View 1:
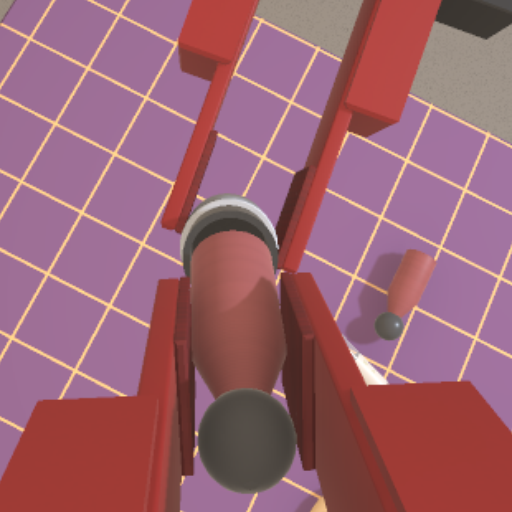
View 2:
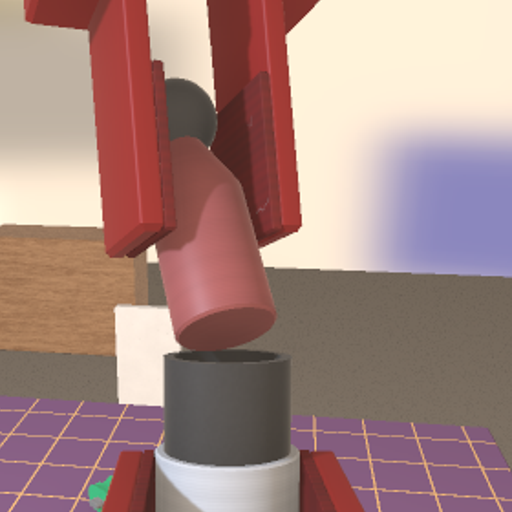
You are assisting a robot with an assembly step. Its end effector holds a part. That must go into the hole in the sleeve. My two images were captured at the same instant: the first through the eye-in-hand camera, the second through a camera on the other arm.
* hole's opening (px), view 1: x=230, y=258
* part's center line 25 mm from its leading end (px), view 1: x=238, y=350
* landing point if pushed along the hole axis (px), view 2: x=226, y=355
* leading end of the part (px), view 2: x=226, y=330
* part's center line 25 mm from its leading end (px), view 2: x=195, y=203

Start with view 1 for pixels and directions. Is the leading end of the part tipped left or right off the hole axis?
left
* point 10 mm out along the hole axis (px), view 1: x=231, y=266
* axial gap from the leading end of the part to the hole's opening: 4.2 mm
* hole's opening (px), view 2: x=227, y=355
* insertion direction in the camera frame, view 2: [0.00, 0.99, 0.12]

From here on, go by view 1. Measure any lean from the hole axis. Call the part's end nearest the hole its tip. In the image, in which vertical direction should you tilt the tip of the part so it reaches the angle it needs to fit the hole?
Down

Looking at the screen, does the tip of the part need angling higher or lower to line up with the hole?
Lower
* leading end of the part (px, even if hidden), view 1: x=231, y=261
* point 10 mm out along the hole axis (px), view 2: x=227, y=295
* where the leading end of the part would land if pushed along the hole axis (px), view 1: x=230, y=258
